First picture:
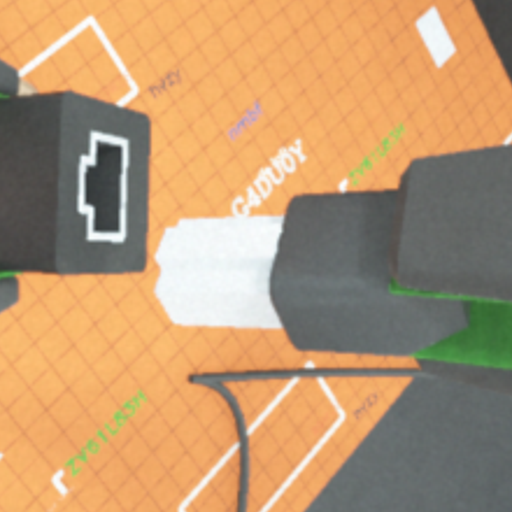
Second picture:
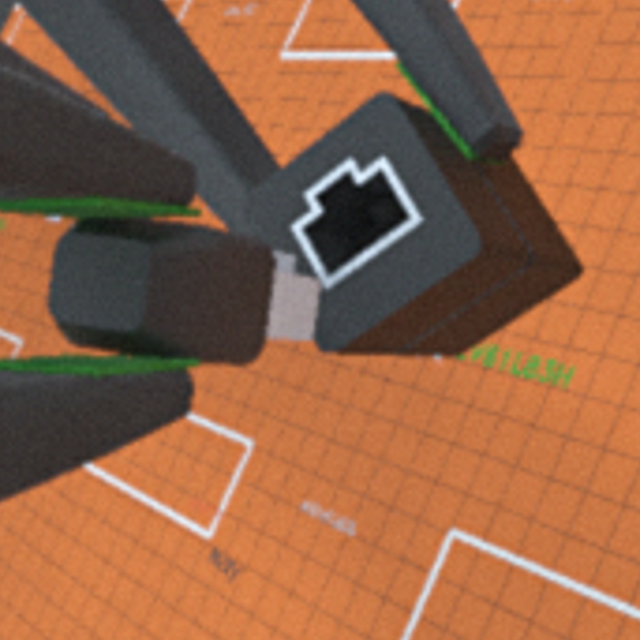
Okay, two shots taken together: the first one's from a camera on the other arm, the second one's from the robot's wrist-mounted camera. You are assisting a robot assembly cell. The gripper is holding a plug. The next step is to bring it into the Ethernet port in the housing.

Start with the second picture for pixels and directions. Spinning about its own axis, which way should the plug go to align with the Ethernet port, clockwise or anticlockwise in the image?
It should go anticlockwise.
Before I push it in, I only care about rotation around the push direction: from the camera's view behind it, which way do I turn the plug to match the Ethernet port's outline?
Counterclockwise
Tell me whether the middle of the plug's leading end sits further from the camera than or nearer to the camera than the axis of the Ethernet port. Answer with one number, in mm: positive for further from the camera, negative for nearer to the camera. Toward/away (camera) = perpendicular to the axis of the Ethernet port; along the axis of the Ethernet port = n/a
5
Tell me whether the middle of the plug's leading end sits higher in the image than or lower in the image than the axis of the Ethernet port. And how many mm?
10 mm lower
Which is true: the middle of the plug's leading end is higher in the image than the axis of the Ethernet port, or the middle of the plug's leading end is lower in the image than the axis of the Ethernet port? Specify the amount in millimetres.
10 mm lower
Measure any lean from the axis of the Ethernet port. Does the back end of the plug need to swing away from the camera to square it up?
Yes
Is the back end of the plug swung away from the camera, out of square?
No
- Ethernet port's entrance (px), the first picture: (108, 187)
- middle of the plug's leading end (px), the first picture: (175, 271)
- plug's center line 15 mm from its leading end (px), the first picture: (292, 271)
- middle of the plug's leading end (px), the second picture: (268, 303)
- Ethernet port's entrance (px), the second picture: (355, 223)
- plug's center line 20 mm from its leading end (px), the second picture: (174, 291)
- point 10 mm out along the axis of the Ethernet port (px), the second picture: (313, 213)
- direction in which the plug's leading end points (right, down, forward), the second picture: [0.47, 0.07, 0.88]
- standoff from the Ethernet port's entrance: 8 mm
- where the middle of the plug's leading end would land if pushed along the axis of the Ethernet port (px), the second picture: (303, 307)
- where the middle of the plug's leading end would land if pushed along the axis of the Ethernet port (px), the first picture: (123, 267)
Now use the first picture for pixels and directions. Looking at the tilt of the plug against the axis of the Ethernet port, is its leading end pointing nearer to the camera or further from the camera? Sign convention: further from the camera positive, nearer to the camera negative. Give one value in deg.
-1
